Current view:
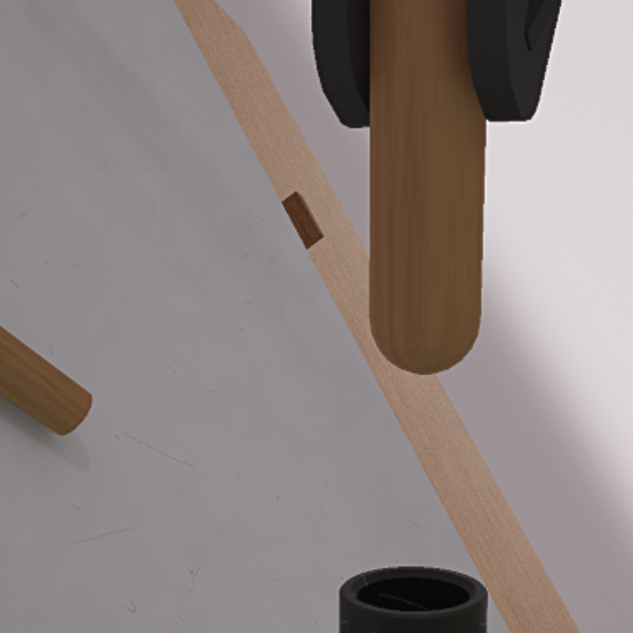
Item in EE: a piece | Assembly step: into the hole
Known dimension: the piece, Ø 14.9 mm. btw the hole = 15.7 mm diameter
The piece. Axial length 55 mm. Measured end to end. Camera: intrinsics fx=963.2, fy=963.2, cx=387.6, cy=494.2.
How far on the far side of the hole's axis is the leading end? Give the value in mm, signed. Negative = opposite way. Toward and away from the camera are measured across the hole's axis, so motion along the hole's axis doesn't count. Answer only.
+4.0
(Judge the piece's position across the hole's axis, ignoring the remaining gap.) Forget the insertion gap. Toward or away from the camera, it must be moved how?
Toward the camera
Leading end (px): (424, 373)
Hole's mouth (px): (413, 588)
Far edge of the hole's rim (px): (413, 570)
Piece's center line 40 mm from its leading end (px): (429, 54)
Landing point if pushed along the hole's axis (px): (421, 579)
